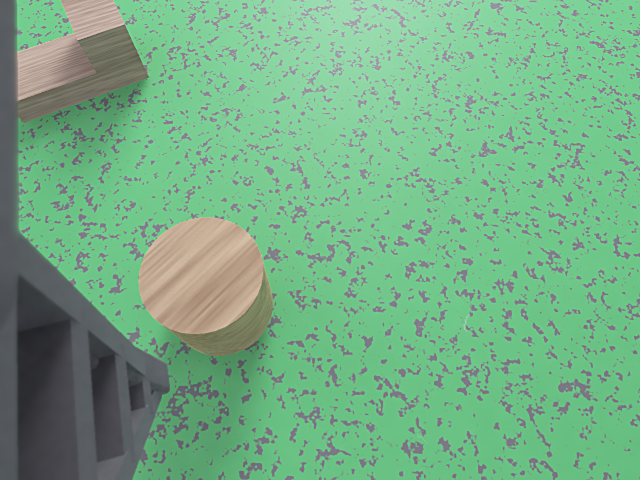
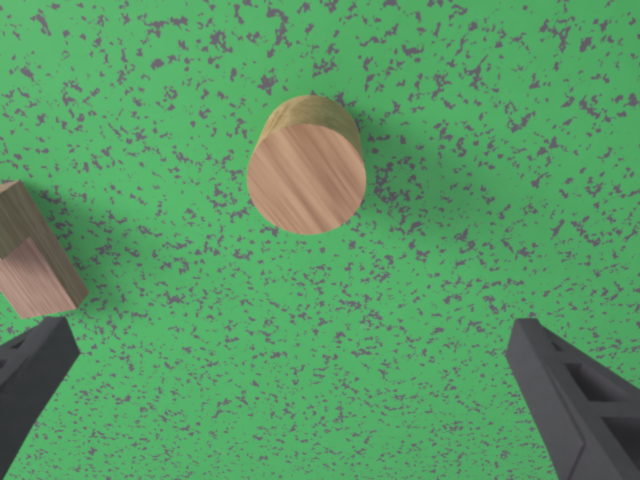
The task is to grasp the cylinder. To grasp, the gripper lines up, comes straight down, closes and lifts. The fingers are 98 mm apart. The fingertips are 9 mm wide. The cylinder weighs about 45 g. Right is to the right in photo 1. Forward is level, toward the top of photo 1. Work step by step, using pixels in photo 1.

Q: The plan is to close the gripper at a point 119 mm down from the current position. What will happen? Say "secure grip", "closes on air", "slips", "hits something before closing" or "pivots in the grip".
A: Open fingertips: (200, 204) and (240, 413)
Their height above the table: 11 mm
Way in: clear.
The fingers overlap it by 34 mm from their tips.
Width at the pads: 45 mm
Once gripped, the pads press on it head-on.
Weight: about 45 g
Center of mass: (213, 290), 1 mm horizontally from the middle of where it's gripped
The pads can hold that.
Answer: secure grip
